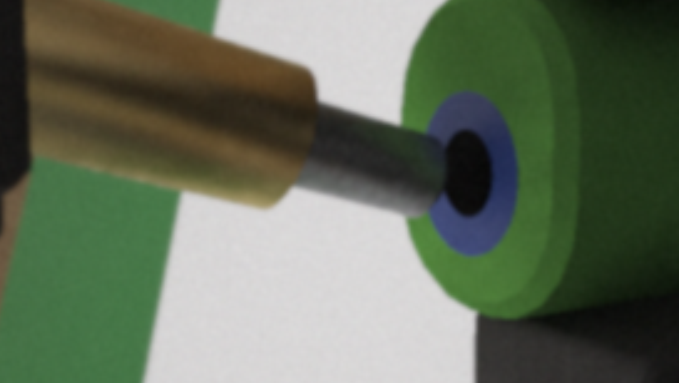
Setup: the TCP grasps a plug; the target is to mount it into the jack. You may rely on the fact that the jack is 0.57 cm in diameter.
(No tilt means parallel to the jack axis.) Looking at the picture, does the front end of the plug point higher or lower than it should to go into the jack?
lower
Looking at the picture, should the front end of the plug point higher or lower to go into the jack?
higher
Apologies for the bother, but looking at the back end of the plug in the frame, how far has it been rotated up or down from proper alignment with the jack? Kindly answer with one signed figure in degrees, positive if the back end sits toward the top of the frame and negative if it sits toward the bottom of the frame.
+16°
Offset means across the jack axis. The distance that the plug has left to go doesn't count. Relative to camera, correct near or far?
Near
